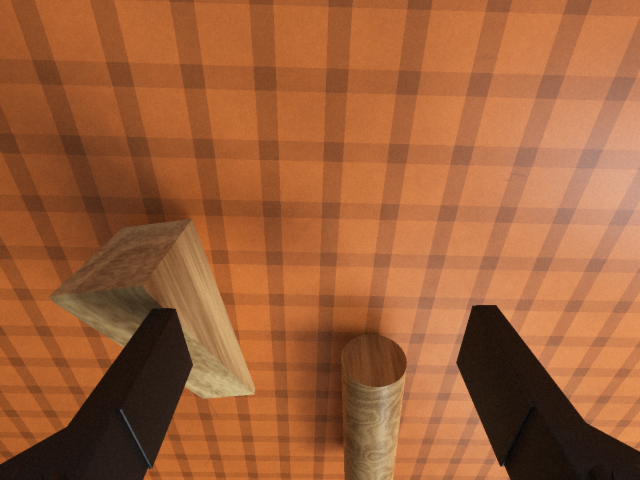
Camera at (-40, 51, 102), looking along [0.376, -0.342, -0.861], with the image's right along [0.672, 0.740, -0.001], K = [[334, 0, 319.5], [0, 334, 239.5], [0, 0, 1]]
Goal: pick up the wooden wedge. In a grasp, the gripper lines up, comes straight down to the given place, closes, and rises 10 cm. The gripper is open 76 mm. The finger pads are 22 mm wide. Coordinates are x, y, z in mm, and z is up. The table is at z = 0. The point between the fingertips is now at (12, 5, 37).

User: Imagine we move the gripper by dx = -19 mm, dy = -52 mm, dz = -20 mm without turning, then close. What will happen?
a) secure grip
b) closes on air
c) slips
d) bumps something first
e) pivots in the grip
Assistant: a

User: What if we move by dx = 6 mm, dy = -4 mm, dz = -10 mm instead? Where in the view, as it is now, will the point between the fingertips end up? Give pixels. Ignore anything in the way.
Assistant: (327, 329)

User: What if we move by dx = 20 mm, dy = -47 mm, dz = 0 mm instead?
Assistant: (260, 433)

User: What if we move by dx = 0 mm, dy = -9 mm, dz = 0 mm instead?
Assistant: (300, 351)

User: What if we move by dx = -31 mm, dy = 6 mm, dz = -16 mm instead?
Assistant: (262, 221)
